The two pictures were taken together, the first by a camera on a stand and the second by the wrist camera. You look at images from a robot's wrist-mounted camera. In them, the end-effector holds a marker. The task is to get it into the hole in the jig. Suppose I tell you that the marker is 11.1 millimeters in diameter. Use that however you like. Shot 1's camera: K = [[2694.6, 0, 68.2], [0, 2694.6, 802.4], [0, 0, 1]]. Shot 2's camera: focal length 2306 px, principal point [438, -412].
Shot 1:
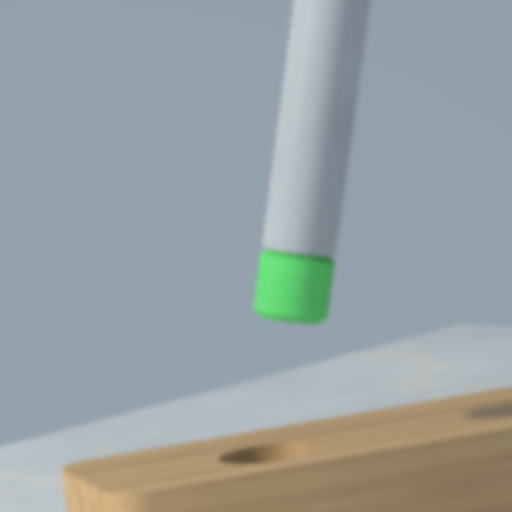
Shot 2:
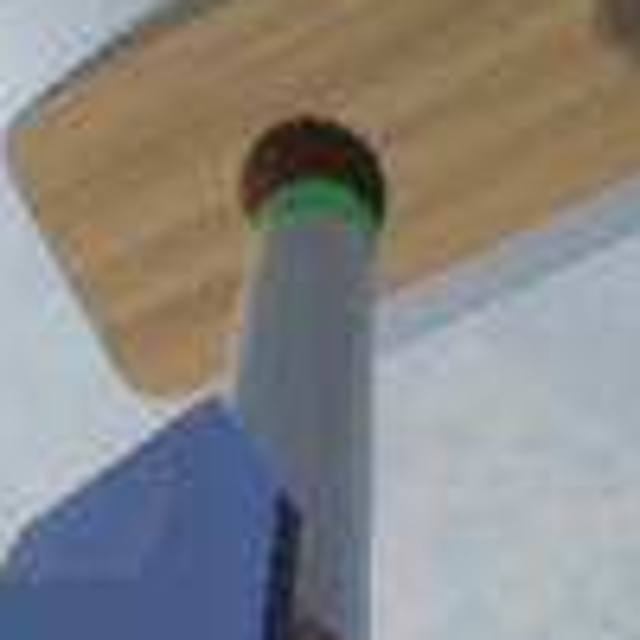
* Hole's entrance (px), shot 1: [266, 453]
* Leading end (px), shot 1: [290, 319]
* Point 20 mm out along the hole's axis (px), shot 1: [253, 322]
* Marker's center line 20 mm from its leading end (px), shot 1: [308, 184]
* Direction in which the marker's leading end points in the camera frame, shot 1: [-0.11, 0.96, 0.27]
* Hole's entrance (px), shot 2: [313, 190]
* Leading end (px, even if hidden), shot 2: [314, 239]
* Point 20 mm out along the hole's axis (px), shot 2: [258, 264]
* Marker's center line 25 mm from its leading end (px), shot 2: [304, 328]
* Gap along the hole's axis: 20 mm
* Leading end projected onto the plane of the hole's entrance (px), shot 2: [363, 168]
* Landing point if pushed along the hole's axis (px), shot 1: [302, 447]

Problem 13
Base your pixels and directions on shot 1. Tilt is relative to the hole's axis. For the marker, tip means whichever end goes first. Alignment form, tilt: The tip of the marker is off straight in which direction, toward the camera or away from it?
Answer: The tip is off straight by 3° toward the camera.

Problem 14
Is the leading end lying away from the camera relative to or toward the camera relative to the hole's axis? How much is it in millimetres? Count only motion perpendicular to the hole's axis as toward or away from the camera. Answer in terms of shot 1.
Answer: Away, 2 mm

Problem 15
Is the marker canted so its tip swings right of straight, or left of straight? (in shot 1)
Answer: Left
